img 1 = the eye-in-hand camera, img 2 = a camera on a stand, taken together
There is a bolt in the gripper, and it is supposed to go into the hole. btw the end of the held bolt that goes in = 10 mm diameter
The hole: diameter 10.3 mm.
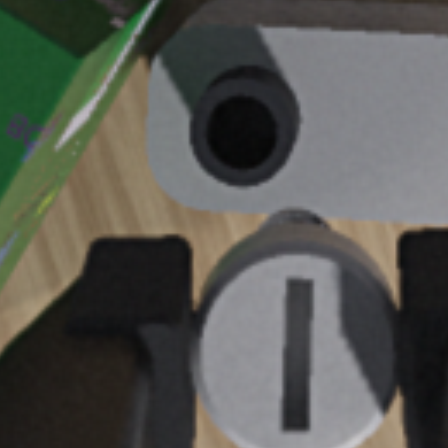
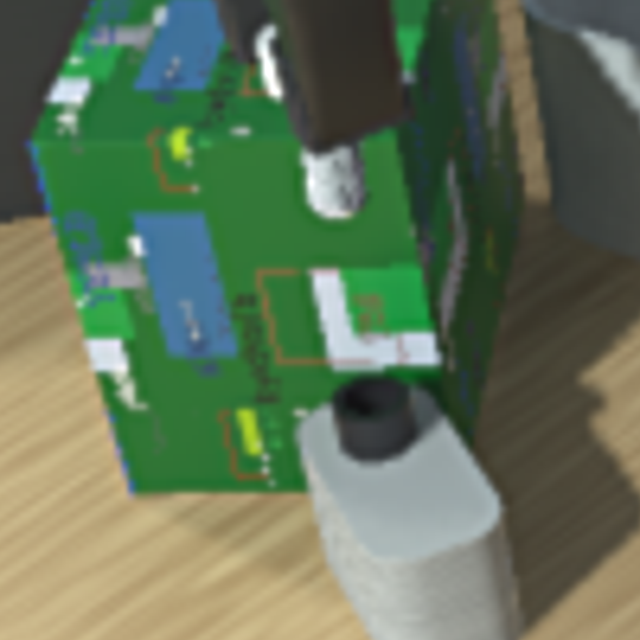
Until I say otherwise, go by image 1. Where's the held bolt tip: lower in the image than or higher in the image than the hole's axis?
Lower
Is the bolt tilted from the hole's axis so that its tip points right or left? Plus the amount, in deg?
Left, 5 deg
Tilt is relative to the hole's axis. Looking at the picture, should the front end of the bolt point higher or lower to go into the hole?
higher
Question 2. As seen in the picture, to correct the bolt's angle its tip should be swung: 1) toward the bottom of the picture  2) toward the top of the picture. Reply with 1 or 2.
2
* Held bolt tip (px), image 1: (294, 253)
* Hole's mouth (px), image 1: (241, 132)
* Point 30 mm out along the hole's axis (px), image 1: (212, 187)
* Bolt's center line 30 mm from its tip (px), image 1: (296, 339)
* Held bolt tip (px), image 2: (339, 200)
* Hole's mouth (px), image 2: (370, 397)
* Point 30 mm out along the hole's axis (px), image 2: (342, 267)
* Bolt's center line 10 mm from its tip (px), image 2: (333, 154)
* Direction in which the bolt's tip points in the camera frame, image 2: [-0.06, 0.70, 0.71]
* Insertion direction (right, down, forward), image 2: [0.02, 0.75, 0.67]
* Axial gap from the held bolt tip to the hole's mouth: 51.9 mm
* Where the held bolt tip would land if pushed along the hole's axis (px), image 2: (388, 434)
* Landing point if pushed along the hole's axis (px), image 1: (326, 143)
